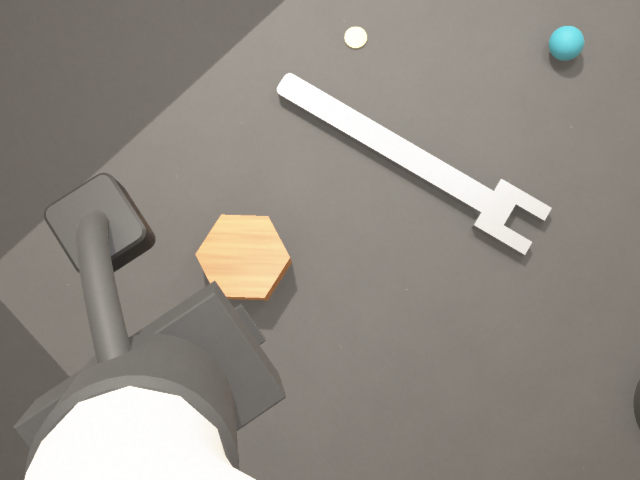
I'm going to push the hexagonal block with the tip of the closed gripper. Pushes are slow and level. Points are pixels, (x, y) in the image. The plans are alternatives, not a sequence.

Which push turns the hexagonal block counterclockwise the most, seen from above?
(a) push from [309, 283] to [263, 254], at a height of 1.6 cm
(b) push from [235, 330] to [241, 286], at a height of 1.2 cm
(a)

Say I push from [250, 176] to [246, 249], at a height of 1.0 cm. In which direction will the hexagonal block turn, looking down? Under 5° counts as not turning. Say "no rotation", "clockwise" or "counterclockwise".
no rotation

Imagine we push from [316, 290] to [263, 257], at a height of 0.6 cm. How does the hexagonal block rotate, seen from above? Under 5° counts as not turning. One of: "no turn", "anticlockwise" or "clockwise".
anticlockwise
